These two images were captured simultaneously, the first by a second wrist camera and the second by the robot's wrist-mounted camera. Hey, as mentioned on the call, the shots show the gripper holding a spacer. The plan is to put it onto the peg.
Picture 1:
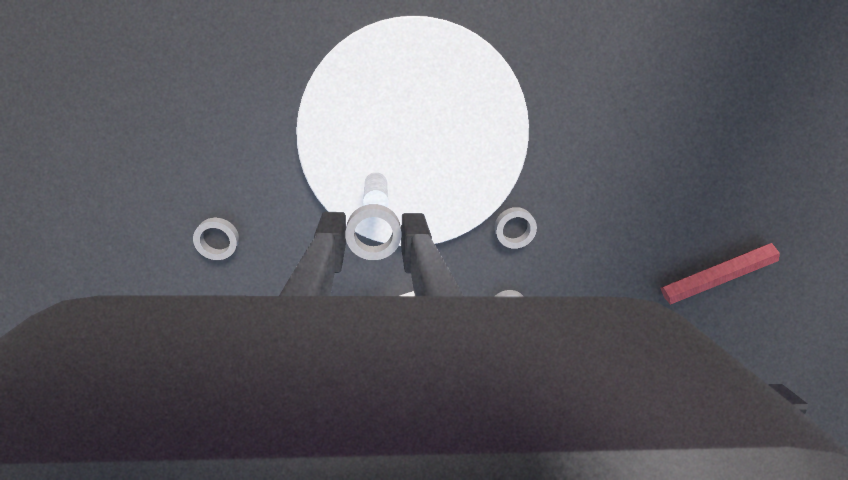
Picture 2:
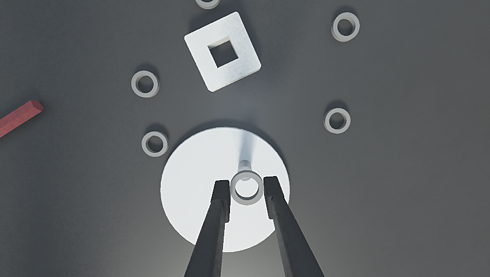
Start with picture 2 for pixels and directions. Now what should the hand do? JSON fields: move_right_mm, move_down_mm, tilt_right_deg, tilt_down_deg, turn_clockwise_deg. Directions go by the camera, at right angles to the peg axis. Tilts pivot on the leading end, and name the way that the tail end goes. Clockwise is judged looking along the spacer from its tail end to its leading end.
{"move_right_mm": -0.8, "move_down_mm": -0.4, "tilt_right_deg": 0, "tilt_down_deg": 0, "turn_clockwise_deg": 0}
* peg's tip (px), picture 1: x=375, y=202
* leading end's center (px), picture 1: x=373, y=229
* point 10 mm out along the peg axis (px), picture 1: x=375, y=211
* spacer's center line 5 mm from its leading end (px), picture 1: x=373, y=234
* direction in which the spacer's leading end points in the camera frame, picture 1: [-0.07, -0.40, 0.92]
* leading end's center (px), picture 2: x=246, y=186
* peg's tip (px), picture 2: x=244, y=173
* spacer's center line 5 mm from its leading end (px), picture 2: x=246, y=188
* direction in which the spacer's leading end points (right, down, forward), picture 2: [-0.02, -0.14, 0.99]
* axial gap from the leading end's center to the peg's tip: 29.2 mm
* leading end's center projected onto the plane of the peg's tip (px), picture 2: x=246, y=174
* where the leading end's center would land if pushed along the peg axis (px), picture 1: x=373, y=201
